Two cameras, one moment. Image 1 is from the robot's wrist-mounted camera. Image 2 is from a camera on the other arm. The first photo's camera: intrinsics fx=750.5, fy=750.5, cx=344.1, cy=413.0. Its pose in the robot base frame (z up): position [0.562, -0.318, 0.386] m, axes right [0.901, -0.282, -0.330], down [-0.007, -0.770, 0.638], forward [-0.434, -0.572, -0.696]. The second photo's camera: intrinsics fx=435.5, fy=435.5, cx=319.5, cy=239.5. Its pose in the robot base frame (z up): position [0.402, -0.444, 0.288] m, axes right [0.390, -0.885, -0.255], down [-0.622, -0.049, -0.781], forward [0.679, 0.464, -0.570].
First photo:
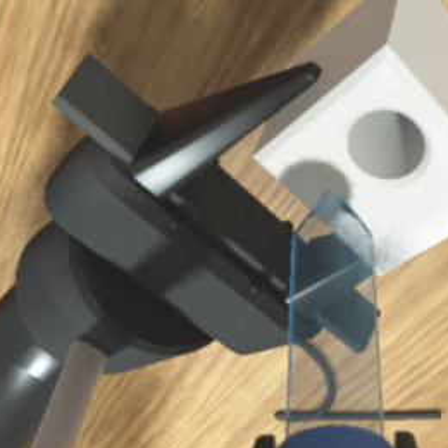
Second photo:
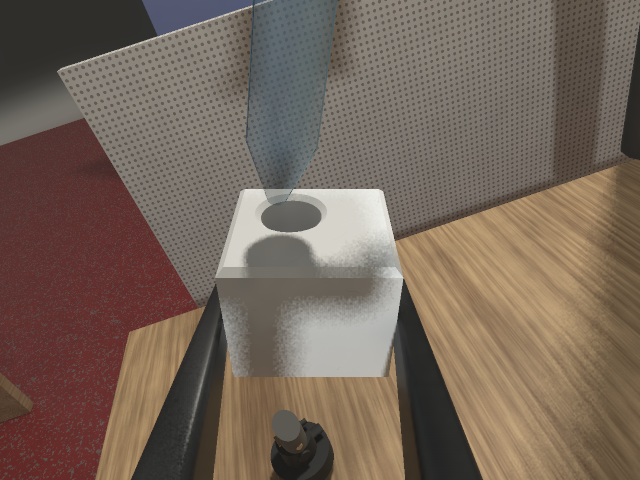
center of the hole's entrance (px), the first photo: (384, 150)
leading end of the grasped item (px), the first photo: (332, 197)
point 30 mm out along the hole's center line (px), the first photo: (366, 234)
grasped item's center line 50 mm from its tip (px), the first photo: (334, 362)
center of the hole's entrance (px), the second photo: (291, 211)
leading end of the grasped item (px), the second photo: (276, 201)
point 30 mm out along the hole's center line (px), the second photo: (286, 116)
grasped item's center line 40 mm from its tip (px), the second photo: (291, 40)
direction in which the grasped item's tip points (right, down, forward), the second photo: [-0.13, 0.86, 0.49]
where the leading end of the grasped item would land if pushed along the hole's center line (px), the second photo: (278, 234)
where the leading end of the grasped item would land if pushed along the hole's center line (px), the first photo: (339, 169)

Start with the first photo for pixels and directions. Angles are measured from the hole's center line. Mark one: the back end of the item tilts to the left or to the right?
right

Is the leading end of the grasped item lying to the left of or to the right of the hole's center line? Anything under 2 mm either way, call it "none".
left

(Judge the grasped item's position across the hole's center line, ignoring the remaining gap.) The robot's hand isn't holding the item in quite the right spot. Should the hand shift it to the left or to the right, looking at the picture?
It should shift it to the right.

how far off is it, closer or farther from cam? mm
farther, 8.3 mm

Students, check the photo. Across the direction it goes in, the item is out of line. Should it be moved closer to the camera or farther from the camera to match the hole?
Closer
